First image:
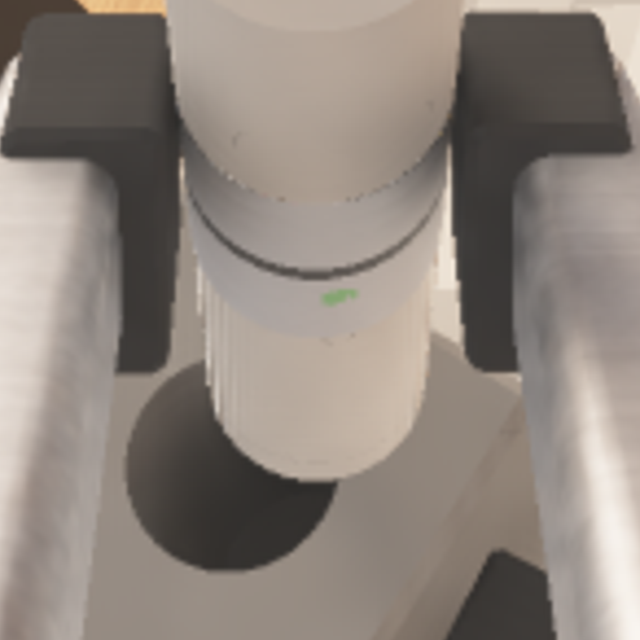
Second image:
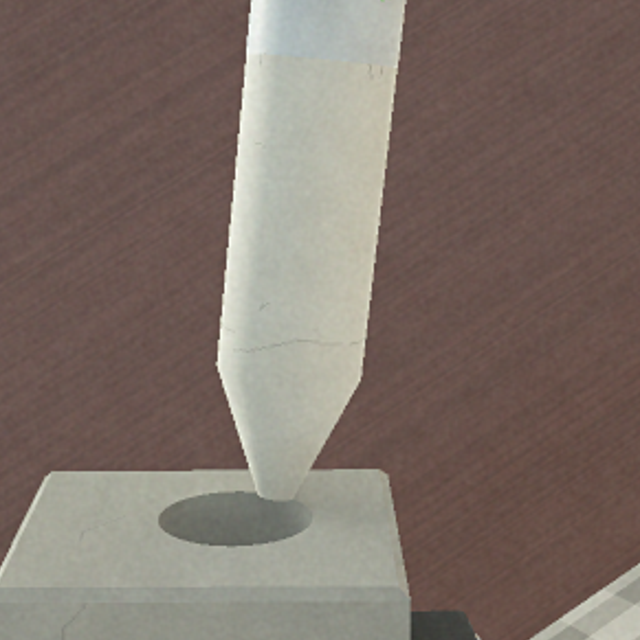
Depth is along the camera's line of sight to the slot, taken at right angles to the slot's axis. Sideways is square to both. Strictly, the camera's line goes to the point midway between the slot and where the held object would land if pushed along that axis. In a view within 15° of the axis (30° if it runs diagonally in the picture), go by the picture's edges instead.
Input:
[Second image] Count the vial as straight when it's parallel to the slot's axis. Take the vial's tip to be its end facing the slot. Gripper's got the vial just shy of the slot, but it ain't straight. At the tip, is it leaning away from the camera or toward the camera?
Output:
Toward
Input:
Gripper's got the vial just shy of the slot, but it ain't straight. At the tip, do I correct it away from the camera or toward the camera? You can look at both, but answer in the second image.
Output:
Away
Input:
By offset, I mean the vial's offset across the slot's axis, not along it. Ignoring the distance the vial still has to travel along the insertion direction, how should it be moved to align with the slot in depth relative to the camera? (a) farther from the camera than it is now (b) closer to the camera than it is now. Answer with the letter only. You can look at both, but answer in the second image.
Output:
b
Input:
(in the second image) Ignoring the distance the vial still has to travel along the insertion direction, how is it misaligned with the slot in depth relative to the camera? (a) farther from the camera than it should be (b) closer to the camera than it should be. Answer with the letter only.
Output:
a
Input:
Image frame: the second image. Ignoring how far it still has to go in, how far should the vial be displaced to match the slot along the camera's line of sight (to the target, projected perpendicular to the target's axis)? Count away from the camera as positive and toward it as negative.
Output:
-5 mm
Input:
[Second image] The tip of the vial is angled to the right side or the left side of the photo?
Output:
It is angled to the left side.
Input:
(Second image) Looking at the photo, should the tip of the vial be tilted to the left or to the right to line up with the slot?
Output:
To the right.
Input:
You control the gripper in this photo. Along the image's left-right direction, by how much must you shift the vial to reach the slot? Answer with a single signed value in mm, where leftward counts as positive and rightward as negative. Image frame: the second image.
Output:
+4 mm
